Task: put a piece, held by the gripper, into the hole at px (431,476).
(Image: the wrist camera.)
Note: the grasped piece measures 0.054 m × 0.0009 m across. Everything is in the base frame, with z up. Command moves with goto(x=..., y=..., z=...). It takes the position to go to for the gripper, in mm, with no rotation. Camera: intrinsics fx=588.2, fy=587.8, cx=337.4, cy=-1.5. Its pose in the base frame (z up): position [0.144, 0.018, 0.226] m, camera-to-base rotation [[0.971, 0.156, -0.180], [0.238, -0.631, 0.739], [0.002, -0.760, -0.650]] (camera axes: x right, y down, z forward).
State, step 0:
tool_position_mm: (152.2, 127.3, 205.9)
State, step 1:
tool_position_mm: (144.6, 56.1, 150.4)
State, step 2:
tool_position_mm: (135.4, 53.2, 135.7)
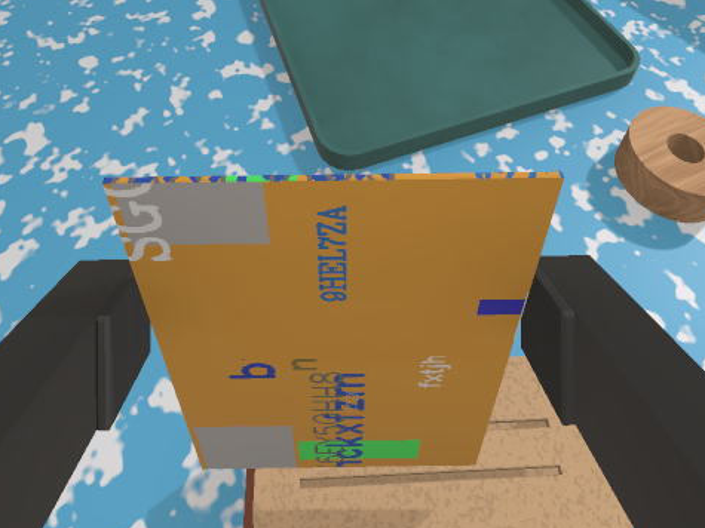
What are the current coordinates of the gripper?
(135.4, 53.2, 135.7)
